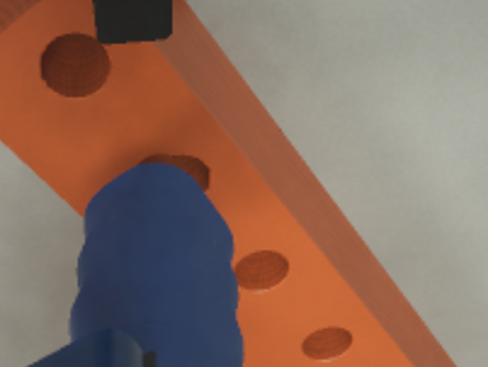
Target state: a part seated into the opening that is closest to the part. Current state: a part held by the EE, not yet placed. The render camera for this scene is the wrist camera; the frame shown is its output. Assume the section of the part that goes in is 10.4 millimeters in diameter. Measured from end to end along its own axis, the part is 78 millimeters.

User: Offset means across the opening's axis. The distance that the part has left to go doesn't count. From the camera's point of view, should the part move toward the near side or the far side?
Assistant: Toward the far side.
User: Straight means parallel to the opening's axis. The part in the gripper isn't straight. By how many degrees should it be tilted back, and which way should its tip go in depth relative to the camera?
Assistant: 12.9°, tip toward the camera
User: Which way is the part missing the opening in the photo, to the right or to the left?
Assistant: It's missing it to the left.
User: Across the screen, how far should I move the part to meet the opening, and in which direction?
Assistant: 3 mm to the right
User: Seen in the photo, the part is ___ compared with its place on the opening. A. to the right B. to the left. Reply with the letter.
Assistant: B
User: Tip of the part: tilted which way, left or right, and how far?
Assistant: 2.8° to the right
